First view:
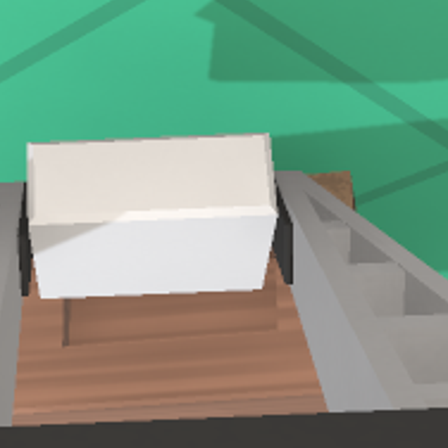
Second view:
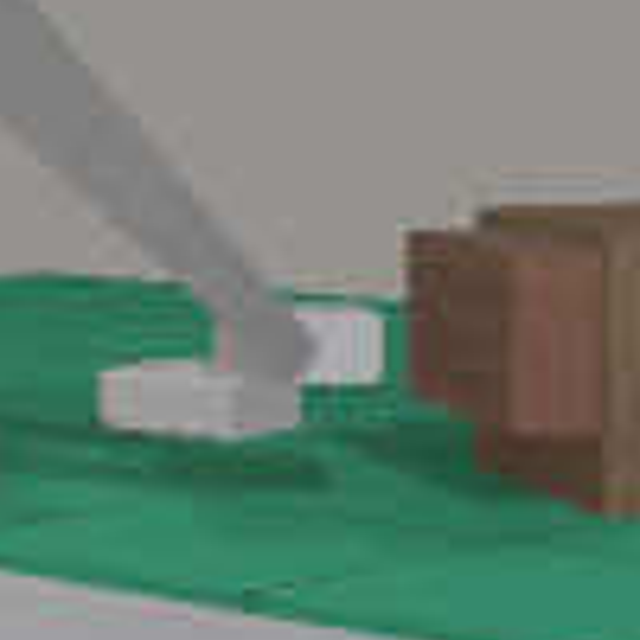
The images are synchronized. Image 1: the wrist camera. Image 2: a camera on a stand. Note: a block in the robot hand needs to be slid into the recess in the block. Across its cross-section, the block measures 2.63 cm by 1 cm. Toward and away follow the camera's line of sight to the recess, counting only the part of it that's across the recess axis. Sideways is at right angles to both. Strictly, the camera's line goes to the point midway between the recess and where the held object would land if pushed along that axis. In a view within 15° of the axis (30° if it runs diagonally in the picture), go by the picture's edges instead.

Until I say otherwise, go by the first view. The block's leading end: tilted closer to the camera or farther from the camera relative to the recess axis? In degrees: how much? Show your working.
Leading end at (148, 258)
20 mm back along its center line: (150, 182)
If it were straight, that would be at (111, 182)
The difference has a component of 14.8 px closer to the camera
At about 7.98 px/mm, that's 14.8 / 7.98 = 1.9 mm
Its rear end leans asin(1.9 / 20) = 5° that way, so its leading end points farther from the camera
Final answer: 5 deg farther
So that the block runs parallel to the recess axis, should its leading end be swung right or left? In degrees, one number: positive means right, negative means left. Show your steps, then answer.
Leading end at (148, 258)
20 mm back along its center line: (150, 182)
If it were straight, that would be at (111, 182)
The difference has a component of 34.5 px right
At about 9.28 px/mm, that's 34.5 / 9.28 = 3.7 mm
Its rear end leans asin(3.7 / 20) = 11° that way, so its leading end points left
Final answer: +11
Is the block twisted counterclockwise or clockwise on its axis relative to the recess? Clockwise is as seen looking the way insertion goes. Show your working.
Across its leading end, its midline runs from (46, 262) to (251, 254)
Matched to the recess, that would run from (46, 258) to (251, 258)
So it's rolled about 3° counterclockwise
Final answer: Counterclockwise
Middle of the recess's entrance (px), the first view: (168, 297)
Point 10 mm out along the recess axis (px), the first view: (152, 265)
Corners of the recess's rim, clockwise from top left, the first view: (64, 266), (274, 247), (278, 330), (62, 346)
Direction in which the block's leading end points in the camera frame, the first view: [0.02, 0.42, 0.91]
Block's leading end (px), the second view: (372, 343)
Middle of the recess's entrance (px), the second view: (451, 339)
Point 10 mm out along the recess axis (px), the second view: (386, 342)
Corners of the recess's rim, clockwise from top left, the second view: (420, 291), (486, 309), (485, 390), (419, 368)
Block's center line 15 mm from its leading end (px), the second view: (268, 343)
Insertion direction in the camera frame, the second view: [0.98, -0.05, 0.19]
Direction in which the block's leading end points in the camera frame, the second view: [1.00, 0.00, -0.01]
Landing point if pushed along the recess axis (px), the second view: (452, 340)
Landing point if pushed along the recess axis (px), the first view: (167, 297)
